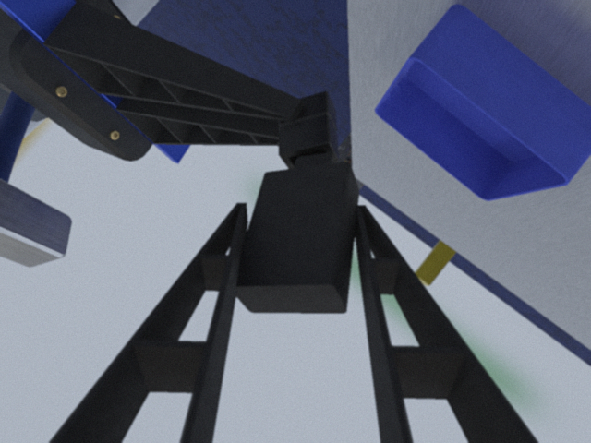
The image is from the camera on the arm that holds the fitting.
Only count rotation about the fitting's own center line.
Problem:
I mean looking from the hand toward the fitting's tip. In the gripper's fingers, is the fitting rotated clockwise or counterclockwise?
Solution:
counterclockwise
